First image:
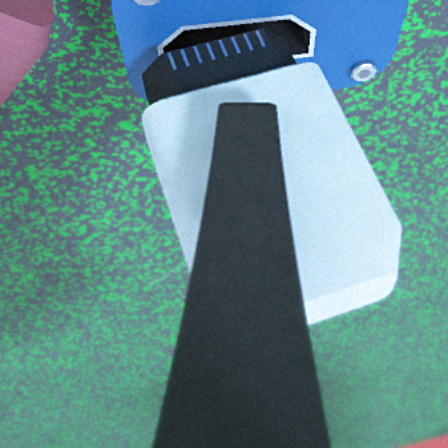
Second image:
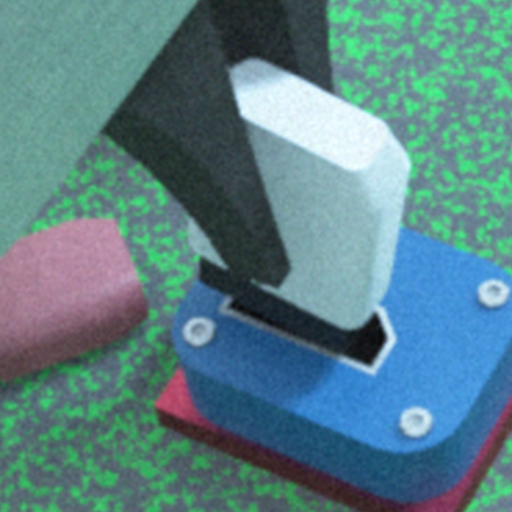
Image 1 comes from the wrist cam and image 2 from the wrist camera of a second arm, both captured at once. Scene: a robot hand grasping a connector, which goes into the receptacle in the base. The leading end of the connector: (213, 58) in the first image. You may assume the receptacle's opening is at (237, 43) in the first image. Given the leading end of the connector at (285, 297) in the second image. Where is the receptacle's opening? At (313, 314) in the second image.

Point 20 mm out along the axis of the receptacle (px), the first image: (257, 144)
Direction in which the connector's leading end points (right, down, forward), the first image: [-0.35, -0.81, 0.48]
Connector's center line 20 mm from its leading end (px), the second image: (292, 223)
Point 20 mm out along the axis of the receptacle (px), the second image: (297, 234)
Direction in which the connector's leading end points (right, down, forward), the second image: [-0.15, 0.54, 0.83]
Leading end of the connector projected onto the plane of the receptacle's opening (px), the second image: (286, 306)
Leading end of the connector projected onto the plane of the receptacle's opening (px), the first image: (212, 47)
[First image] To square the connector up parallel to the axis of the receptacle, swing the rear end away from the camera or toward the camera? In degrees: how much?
Away, 1°
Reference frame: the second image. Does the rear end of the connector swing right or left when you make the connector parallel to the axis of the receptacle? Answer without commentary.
Left
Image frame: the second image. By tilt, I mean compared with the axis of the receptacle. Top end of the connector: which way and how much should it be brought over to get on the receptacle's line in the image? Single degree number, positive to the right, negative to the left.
-9°
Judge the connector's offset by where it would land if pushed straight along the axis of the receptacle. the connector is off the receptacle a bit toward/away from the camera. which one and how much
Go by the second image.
away, 2.4 mm
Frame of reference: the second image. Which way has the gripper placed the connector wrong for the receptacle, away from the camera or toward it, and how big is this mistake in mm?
Away from the camera, 2.4 mm.
